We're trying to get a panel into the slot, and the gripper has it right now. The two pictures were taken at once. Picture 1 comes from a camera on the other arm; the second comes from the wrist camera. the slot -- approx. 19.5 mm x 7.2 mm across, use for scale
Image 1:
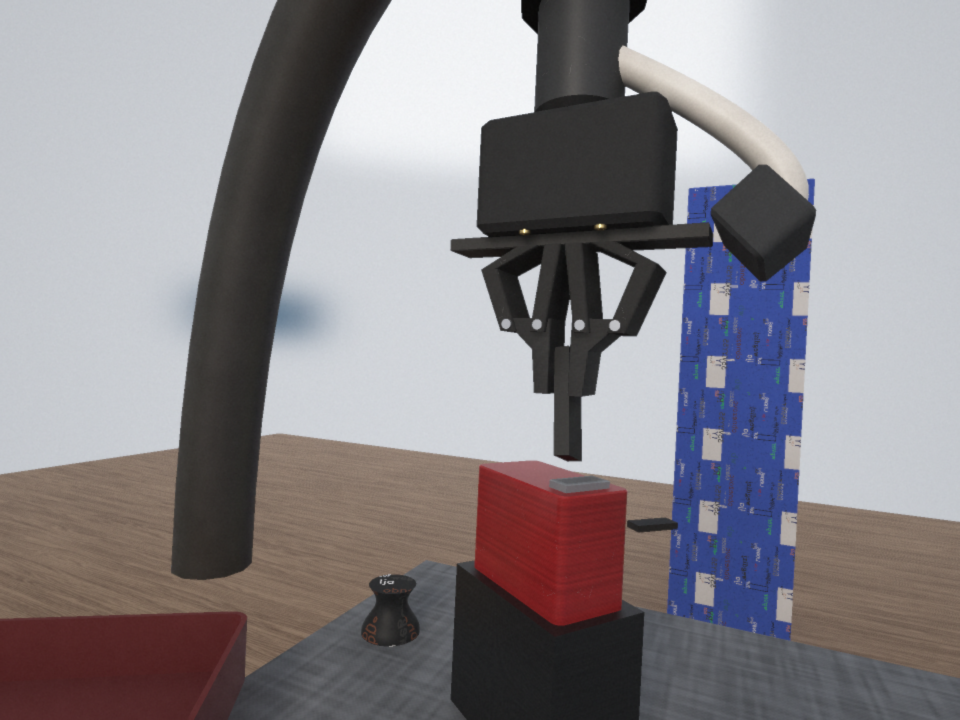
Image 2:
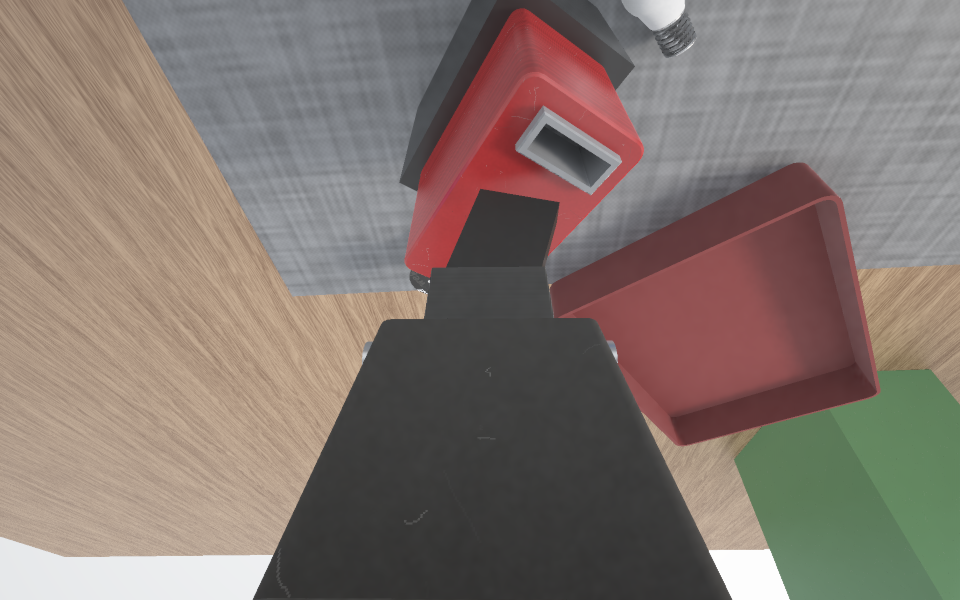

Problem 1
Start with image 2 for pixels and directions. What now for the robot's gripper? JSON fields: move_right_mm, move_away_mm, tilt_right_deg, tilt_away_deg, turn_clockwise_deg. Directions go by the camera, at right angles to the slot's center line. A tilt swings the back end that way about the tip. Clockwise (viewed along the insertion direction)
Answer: {"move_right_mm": 13.6, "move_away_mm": -6.3, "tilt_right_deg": 18, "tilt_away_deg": -4, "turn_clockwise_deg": 32}
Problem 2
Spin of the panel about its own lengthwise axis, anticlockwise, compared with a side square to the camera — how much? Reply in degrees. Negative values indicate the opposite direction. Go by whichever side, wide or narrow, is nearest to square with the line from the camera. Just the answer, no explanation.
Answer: 13
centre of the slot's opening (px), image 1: [579, 479]
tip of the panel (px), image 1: [568, 458]
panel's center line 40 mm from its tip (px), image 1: [568, 371]
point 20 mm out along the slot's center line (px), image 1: [582, 431]
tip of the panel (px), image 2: [519, 205]
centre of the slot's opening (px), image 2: [569, 157]
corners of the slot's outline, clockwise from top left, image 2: [546, 123], [611, 165], [590, 187], [526, 149]
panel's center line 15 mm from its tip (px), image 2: [503, 251]
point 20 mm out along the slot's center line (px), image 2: [582, 207]
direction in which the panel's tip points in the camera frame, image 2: [0.29, -0.79, 0.54]
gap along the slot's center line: 5.9 mm
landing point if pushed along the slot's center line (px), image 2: [517, 191]
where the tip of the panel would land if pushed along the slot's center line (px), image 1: [567, 472]
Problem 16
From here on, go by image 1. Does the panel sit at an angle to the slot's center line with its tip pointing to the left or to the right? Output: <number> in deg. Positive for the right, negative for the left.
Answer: 3
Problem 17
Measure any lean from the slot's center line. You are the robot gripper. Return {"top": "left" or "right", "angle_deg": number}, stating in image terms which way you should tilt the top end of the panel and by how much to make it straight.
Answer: {"top": "right", "angle_deg": 3}
